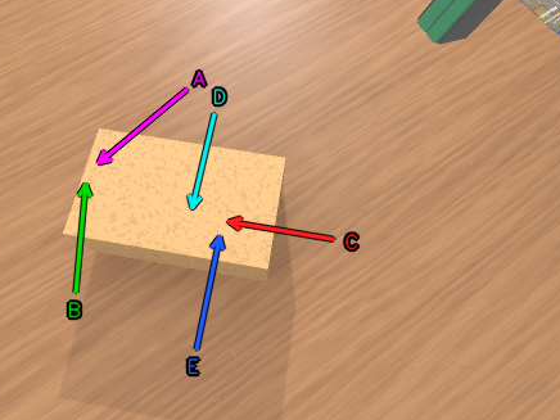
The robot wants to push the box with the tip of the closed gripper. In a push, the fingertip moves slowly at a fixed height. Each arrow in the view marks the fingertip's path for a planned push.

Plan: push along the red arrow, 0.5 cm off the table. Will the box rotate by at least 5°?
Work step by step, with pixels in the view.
The push goes from [332, 239] to [229, 221].
In the view, it goes mostly left.
The center of mass is at [185, 207]. Projected to the push's height, it's at [190, 216].
The push's line passes through the center of mass.
Pushing left, through the center of mass, slides it with almost no turn.
Answer: No.
